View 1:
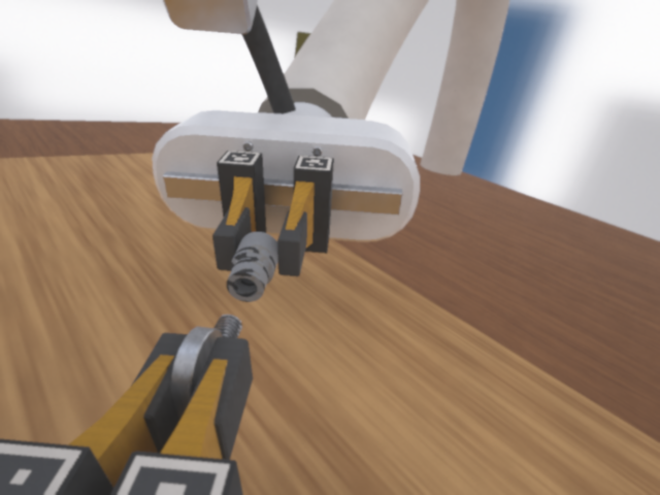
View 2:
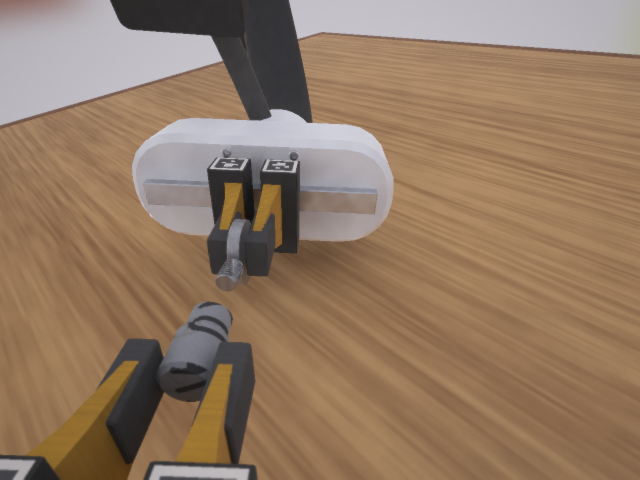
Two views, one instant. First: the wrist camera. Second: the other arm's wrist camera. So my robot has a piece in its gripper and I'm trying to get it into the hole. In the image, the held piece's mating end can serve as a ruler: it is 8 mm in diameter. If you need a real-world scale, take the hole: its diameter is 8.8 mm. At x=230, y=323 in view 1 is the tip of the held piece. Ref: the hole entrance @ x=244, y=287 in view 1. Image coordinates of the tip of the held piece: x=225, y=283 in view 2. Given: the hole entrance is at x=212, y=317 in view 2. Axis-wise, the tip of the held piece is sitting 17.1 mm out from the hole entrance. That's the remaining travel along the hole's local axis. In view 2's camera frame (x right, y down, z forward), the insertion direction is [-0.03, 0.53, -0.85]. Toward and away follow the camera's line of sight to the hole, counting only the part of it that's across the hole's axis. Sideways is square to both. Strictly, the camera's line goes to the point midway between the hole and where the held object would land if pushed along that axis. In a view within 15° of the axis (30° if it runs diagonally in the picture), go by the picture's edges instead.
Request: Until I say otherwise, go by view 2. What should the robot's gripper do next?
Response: Swing the piece's tail end 4 degrees left, pivoting on its tip. Then guide it straight in.
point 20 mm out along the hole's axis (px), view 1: x=227, y=329
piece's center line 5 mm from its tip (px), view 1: x=224, y=334
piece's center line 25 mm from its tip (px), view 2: x=244, y=246
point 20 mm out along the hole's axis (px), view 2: x=227, y=278
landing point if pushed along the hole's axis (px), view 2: x=212, y=317
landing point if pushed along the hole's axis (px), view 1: x=245, y=287
